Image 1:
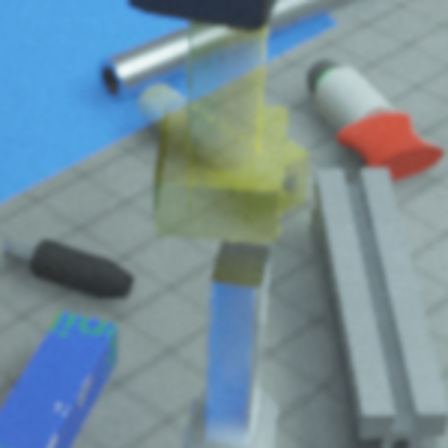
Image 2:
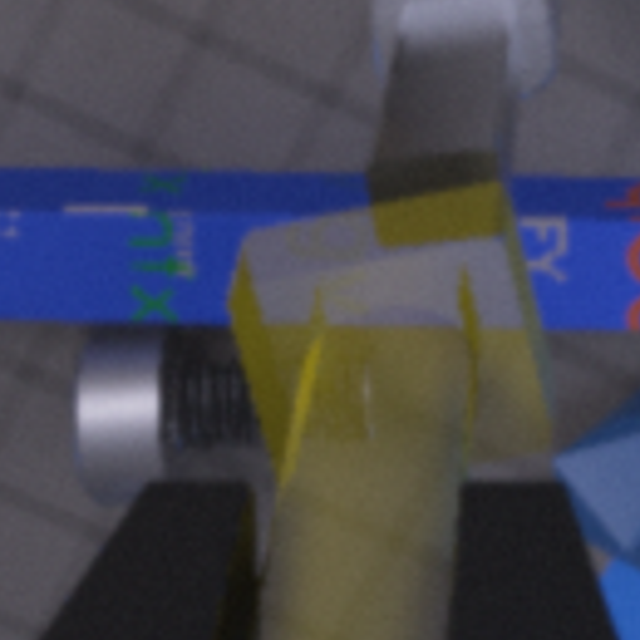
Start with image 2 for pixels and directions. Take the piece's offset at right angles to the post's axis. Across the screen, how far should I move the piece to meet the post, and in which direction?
1 mm to the right

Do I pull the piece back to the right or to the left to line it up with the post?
right

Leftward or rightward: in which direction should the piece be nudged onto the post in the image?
Rightward

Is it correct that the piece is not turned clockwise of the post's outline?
Yes

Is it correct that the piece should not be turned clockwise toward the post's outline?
No

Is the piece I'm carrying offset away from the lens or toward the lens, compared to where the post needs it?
It's offset away from the lens.

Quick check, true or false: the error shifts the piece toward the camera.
False

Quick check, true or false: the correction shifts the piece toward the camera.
True
